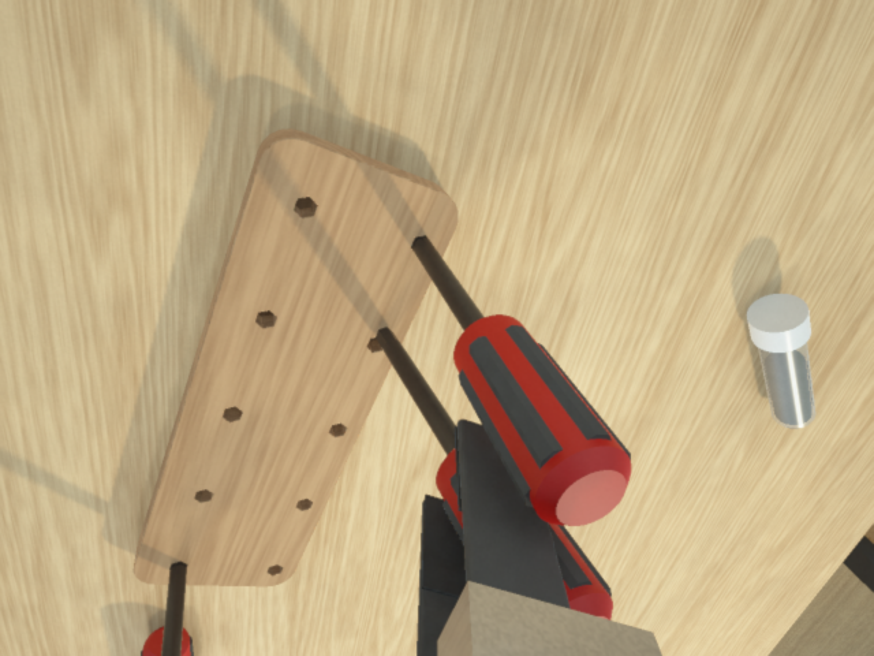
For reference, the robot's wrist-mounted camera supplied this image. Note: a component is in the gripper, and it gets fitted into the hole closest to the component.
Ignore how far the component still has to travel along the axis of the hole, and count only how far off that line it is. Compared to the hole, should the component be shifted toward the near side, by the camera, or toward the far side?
Toward the far side, 4 mm.

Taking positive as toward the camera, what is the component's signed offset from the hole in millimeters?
+4 mm

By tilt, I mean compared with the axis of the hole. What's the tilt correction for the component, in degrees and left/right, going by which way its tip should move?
6° right

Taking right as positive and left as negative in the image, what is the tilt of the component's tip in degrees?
-6°

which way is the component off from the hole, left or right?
right

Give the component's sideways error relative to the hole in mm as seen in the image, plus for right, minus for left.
+4 mm
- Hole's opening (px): (376, 344)
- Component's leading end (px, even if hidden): (383, 334)
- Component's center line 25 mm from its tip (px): (406, 369)
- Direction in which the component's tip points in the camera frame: [-0.38, -0.48, 0.79]
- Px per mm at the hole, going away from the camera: 2.1
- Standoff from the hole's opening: 1 mm
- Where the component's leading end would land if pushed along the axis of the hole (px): (383, 332)
